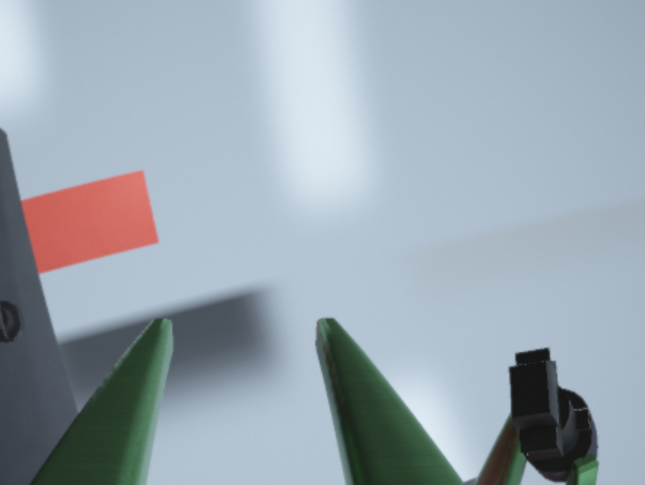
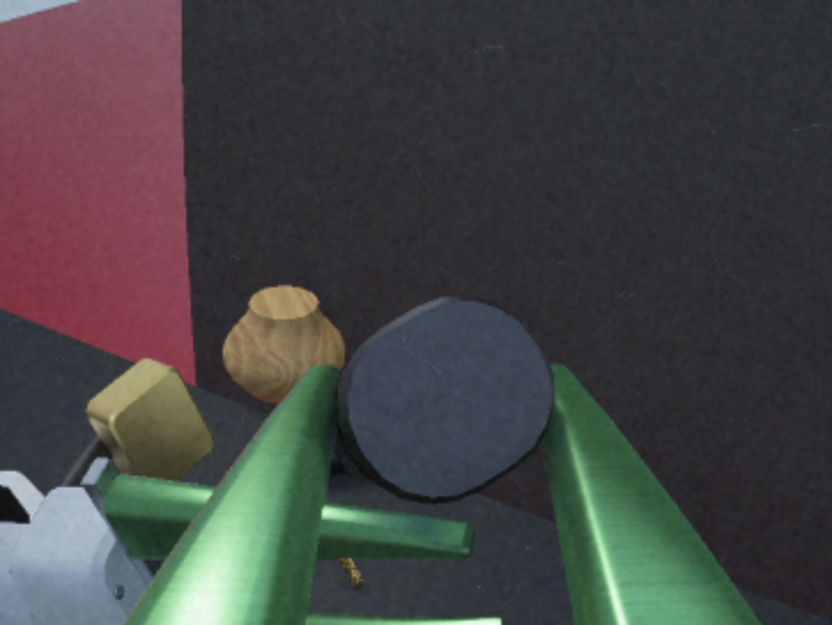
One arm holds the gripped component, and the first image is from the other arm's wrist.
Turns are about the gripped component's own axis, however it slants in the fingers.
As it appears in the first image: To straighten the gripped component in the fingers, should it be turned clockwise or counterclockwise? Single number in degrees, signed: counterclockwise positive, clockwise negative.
31
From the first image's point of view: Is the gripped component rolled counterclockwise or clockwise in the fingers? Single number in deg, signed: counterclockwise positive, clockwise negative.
-31
